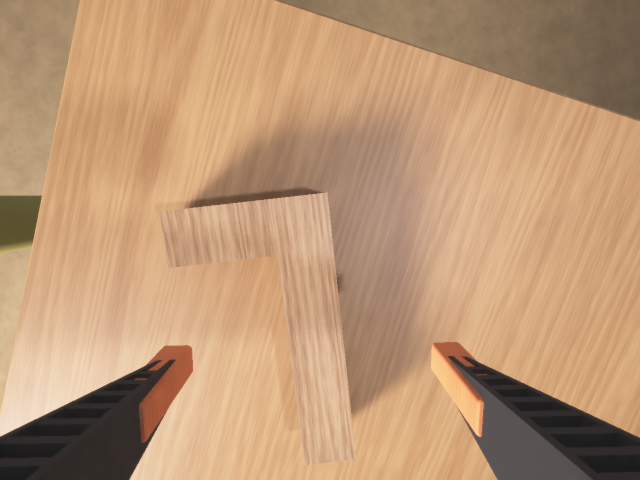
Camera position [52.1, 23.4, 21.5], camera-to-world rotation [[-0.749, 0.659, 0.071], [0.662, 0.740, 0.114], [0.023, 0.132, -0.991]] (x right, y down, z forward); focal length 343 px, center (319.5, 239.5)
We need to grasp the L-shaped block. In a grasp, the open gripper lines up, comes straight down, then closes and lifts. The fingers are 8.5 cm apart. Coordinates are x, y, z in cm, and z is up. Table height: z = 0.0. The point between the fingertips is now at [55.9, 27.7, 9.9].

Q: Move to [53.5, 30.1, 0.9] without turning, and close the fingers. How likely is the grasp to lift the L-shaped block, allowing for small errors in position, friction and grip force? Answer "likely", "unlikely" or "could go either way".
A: unlikely
